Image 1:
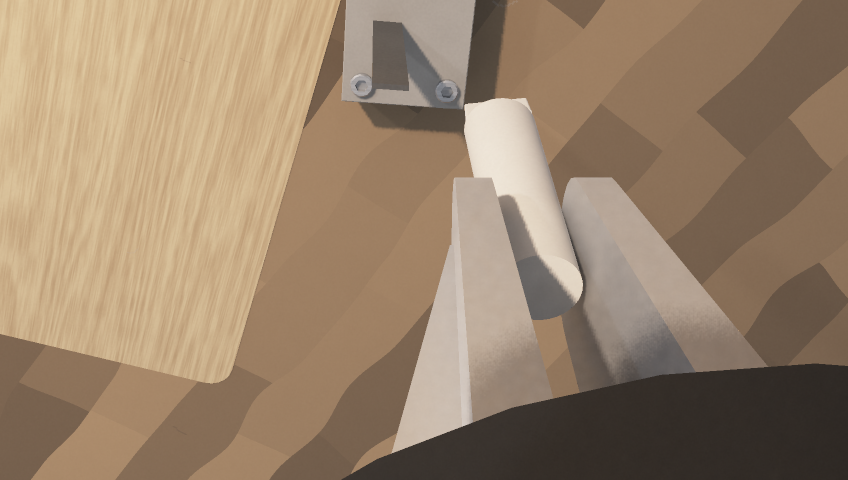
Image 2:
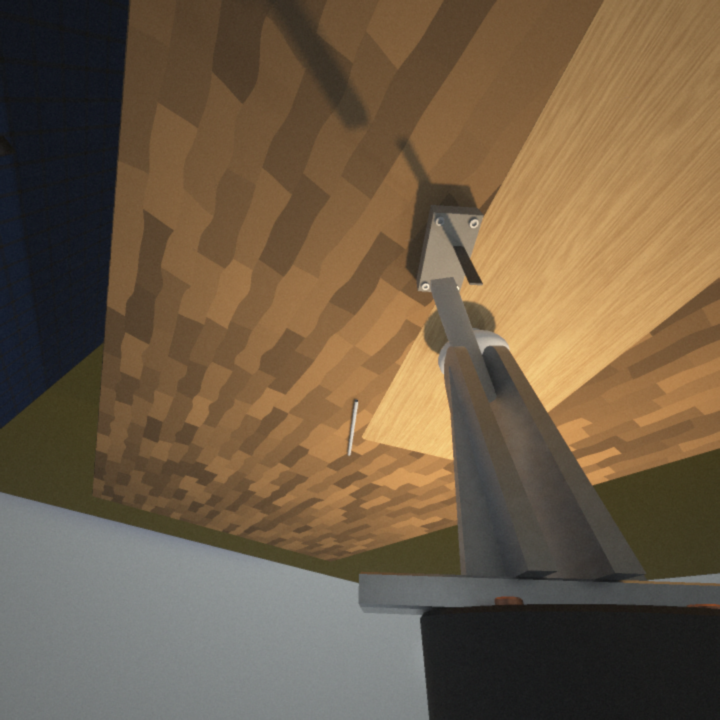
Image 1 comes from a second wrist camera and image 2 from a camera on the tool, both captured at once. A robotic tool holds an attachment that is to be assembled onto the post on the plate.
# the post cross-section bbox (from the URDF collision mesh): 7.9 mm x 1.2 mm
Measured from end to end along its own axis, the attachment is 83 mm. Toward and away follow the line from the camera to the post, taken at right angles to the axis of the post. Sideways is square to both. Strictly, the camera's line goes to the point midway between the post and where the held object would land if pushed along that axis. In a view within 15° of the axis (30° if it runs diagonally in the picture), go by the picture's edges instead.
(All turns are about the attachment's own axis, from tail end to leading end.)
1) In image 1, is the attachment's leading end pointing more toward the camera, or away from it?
away
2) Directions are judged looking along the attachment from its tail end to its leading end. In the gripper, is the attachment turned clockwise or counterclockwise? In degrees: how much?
counterclockwise, 6°
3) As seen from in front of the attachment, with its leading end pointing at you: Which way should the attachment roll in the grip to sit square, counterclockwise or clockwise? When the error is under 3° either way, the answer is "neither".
counterclockwise
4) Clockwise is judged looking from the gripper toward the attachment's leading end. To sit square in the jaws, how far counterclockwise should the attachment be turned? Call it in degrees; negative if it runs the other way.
-6
